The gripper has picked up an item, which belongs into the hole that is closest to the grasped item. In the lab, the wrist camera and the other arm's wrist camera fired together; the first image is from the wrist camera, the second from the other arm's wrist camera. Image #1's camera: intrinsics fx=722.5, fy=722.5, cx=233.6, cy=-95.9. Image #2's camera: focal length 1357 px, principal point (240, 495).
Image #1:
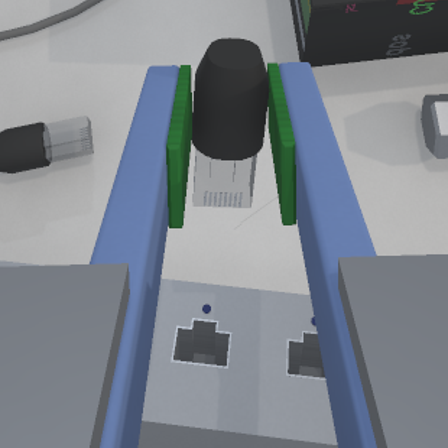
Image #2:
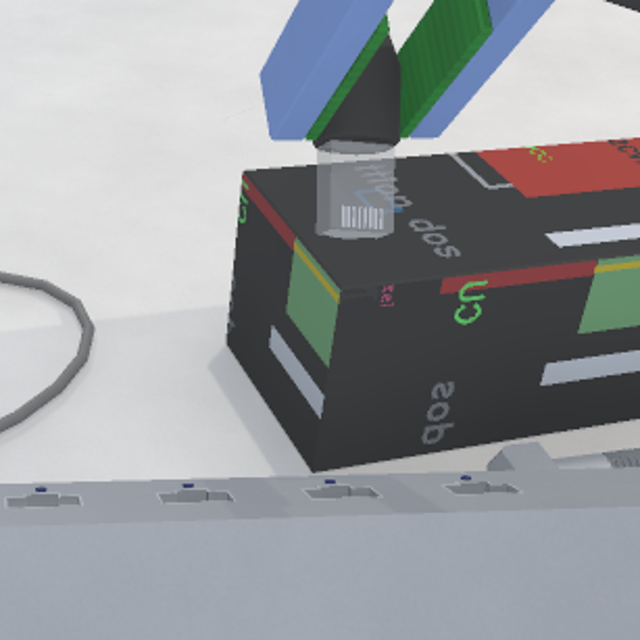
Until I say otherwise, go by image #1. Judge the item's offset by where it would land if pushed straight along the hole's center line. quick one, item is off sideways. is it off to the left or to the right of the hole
to the right

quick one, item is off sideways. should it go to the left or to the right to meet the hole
to the left

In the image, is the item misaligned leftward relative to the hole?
No

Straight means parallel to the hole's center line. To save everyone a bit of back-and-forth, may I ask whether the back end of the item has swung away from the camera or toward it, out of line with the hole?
Away

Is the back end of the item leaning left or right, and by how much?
Right, 3°

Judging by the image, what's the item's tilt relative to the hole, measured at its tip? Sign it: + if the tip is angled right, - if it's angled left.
-3°

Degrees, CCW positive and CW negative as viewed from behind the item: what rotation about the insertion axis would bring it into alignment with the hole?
-7°

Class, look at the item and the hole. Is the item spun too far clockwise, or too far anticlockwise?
anticlockwise

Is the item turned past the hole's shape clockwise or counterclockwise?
counterclockwise

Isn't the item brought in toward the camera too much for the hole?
No
